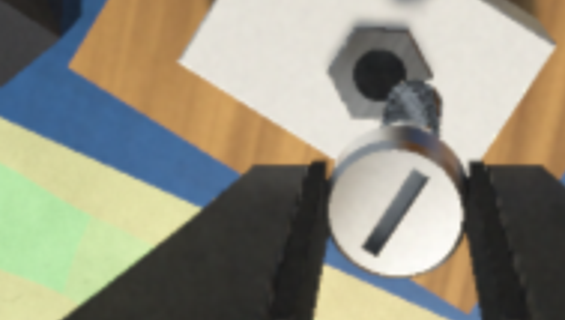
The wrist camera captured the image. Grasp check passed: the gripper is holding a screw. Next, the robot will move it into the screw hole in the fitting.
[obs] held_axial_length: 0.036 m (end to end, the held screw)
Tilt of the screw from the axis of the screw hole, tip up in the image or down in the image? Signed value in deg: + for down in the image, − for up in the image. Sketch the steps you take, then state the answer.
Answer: Tip at (415, 105)
30 mm back along its center line: (399, 189)
If it were straight, that would be at (412, 170)
The difference has a component of 19.5 px down in the image
At about 8.99 px/mm, that's 19.5 / 8.99 = 2.2 mm
Its back end leans asin(2.2 / 30) = 4° that way, so its tip points up in the image
=> -4
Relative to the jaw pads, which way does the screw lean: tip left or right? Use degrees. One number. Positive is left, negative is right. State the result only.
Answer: -4
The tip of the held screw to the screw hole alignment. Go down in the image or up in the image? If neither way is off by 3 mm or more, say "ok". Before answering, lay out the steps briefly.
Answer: Tip at (415, 105), screw hole at (379, 75)
Gap along the axis ≈ 13.8 mm
Pushed straight in, it lands at (416, 84)
Its miss has a component of 8.7 px down in the image
Scale that way ≈ 6.5 px/mm
Offset = 8.7 / 6.5 = 1.3 mm
=> ok
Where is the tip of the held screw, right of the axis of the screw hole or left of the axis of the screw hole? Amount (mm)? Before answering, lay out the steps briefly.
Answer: Tip at (415, 105), screw hole at (379, 75)
Gap along the axis ≈ 13.8 mm
Pushed straight in, it lands at (416, 84)
Its miss has a component of 36.7 px right
Scale that way ≈ 6.61 px/mm
Offset = 36.7 / 6.61 = 5.6 mm
=> right, 5.6 mm
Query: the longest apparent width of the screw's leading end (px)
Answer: 56 px
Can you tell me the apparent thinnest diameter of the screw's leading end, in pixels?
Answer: 53 px
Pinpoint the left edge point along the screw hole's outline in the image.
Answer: (352, 75)
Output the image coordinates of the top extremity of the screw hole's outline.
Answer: (379, 48)
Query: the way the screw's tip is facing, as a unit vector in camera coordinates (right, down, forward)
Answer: [0.07, -0.18, 0.98]
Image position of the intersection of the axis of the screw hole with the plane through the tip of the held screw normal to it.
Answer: (375, 95)
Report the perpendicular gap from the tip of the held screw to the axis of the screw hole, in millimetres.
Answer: 5.7 mm
